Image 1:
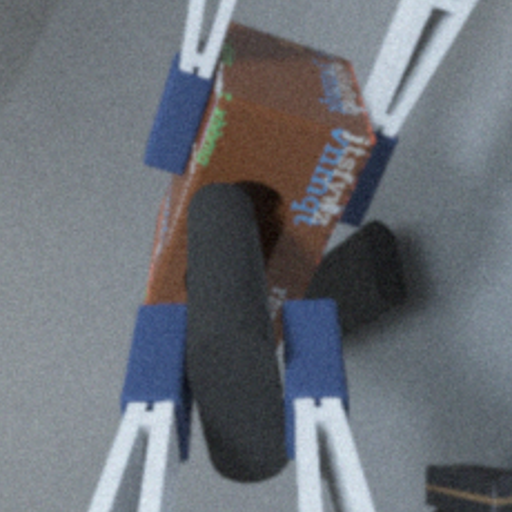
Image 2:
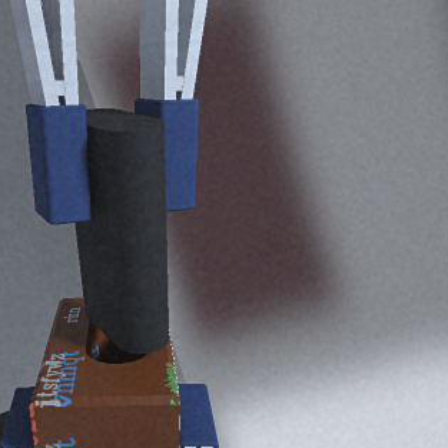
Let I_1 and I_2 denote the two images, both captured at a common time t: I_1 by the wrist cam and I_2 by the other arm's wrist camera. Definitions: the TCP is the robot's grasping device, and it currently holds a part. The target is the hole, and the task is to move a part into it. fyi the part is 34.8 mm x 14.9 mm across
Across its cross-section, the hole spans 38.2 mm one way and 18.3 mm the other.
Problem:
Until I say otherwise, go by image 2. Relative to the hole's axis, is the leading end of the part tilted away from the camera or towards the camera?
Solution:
away
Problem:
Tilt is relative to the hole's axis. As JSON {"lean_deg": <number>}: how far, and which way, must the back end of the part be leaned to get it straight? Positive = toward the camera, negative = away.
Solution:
{"lean_deg": -4}
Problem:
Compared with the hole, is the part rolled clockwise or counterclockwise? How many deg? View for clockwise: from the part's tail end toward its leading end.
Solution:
counterclockwise, 28°
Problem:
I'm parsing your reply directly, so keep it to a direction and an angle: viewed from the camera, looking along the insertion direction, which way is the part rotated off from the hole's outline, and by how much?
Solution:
counterclockwise 28°
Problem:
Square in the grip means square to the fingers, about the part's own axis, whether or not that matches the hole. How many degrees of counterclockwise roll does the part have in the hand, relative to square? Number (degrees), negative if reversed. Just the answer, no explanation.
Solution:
7
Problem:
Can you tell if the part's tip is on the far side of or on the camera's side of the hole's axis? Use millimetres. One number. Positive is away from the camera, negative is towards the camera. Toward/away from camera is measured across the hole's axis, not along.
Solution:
-1.6
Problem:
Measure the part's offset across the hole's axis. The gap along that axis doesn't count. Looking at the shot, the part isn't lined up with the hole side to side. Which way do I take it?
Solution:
Left
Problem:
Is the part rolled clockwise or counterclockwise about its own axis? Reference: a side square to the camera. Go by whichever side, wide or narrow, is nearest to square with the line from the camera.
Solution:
counterclockwise
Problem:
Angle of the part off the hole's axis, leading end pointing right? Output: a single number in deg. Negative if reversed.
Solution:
2
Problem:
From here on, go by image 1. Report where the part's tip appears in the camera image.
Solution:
[227, 248]
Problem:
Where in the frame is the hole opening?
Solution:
[234, 248]
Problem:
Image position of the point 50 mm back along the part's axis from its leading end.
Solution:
[239, 387]
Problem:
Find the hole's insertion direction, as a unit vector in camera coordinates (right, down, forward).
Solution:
[0.00, -0.51, 0.86]
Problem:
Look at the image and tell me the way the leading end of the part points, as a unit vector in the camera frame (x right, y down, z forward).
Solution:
[-0.06, -0.46, 0.89]
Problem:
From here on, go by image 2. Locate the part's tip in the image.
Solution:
[125, 324]
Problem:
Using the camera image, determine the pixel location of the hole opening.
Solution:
[118, 331]
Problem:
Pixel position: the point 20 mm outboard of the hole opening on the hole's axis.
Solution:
[115, 268]
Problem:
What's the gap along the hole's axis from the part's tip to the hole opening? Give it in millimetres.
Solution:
3.1 mm
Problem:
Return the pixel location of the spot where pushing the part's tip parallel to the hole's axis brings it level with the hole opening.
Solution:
[125, 333]
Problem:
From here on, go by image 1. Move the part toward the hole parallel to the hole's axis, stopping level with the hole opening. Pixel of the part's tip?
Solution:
[228, 241]
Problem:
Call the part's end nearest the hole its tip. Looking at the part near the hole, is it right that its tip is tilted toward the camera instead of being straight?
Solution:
No
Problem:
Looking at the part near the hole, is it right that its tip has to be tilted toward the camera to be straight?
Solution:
Yes
